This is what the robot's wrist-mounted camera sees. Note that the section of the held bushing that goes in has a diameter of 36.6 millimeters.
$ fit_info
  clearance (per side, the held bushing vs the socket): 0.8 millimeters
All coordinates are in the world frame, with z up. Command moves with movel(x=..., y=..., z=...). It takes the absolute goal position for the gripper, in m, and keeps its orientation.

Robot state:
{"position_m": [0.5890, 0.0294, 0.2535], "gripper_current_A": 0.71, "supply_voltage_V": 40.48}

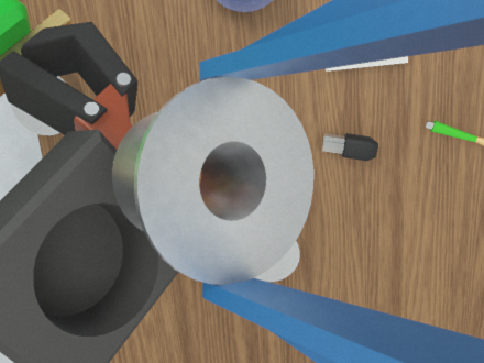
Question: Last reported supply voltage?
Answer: 40.48 V
